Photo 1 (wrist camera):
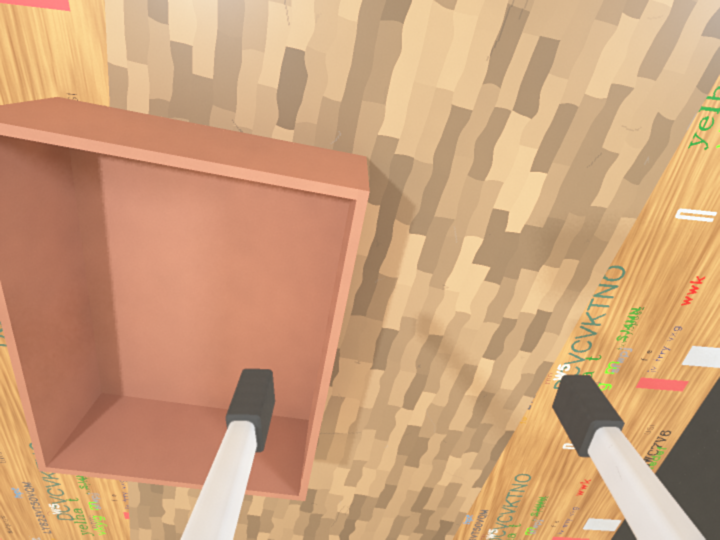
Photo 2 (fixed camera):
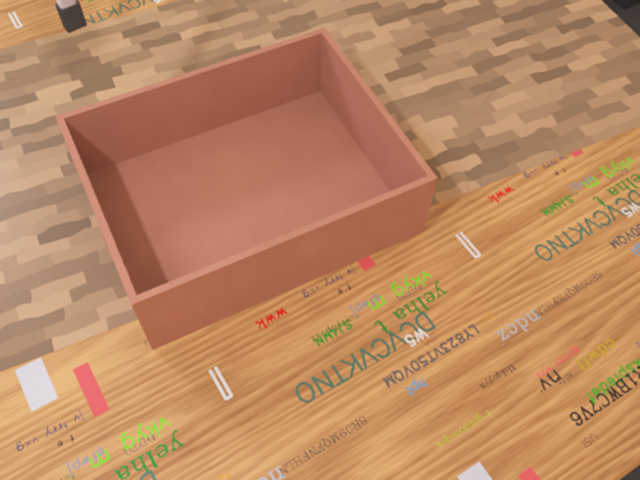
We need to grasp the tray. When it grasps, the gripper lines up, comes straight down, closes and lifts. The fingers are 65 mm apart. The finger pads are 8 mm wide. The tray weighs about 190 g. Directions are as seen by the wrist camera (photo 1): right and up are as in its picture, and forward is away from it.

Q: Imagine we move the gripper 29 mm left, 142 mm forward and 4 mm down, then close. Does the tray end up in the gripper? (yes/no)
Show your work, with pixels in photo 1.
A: Open fingertips: (275, 323) and (388, 325)
Their height above the table: 8 mm
Way in: clear.
The fingers overlap it by 49 mm from their tips.
Width at the pads: 4 mm
Once gripped, the pads press on it head-on.
Weight: about 190 g
Center of mass: (200, 311), 69 mm horizontally from the middle of where it's gripped
The pads can hold that.
Answer: yes
